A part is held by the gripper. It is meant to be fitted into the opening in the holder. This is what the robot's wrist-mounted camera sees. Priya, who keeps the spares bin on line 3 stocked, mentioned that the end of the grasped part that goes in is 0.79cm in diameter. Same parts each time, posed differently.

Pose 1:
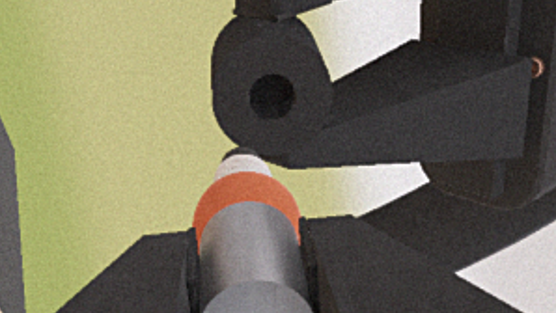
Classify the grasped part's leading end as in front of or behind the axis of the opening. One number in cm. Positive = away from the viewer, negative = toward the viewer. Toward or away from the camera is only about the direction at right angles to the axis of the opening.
+0.9
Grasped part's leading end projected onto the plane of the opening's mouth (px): [239, 146]
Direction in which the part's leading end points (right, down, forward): [-0.03, -0.56, 0.83]

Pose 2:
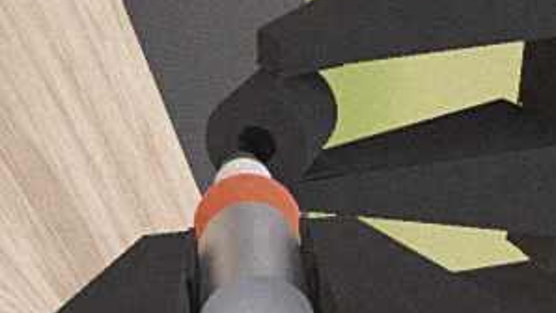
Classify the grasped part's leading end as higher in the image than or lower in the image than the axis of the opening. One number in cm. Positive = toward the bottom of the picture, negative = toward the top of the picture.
-0.4
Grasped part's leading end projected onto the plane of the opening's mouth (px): [277, 131]
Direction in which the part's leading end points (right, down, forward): [-0.03, -0.53, 0.85]

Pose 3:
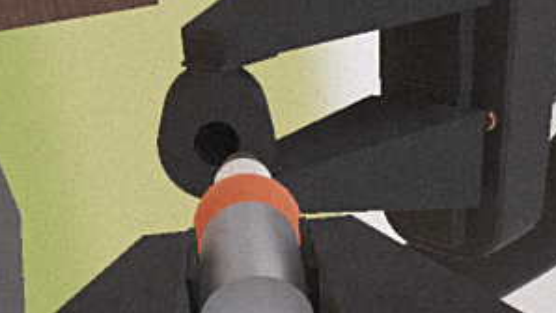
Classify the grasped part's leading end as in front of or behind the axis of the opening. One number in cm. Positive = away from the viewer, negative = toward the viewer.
+0.3
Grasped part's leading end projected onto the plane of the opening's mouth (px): [240, 157]
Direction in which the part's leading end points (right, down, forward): [-0.03, -0.53, 0.85]

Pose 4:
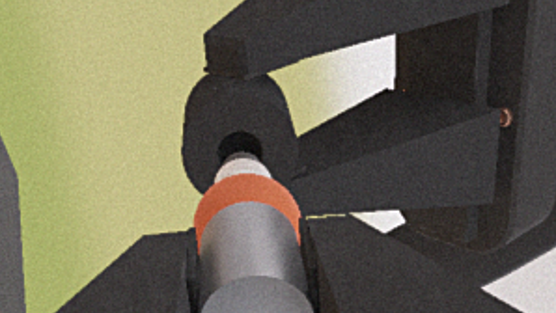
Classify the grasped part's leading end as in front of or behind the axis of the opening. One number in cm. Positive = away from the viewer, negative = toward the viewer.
0.0
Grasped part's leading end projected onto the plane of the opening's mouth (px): [240, 153]
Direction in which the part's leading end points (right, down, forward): [-0.03, -0.53, 0.85]

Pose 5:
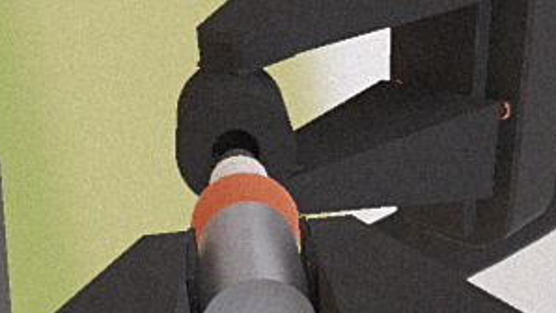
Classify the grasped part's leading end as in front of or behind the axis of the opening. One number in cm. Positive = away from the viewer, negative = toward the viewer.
+0.1
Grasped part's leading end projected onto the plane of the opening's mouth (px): [235, 159]
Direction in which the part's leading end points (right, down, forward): [-0.05, -0.55, 0.83]

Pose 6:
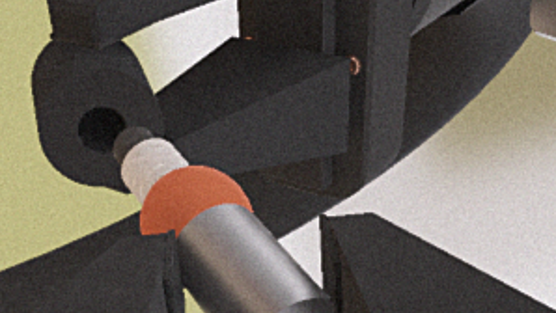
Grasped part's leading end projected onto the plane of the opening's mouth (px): [125, 125]
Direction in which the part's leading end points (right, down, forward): [-0.48, -0.63, 0.62]
